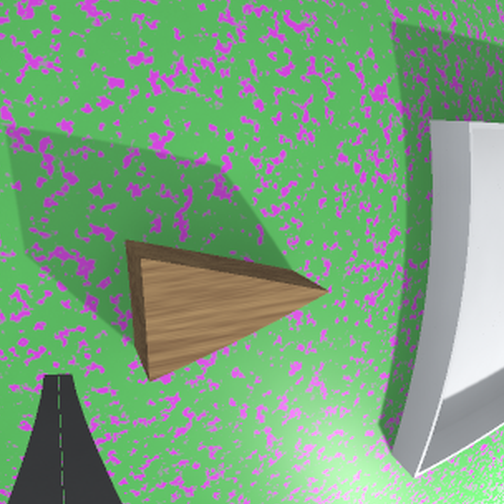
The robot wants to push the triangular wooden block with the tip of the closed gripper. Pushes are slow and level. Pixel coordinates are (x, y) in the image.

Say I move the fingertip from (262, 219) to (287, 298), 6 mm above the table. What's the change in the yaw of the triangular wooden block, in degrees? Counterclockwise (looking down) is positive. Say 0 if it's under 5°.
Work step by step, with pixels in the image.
In the image, it goes mostly down.
The center of mass is at (200, 298). Projected to the push's height, it's at (193, 291).
The push's line passes right of the center of mass.
Pushing down, right of the center of mass, turns it clockwise.
Answer: -30
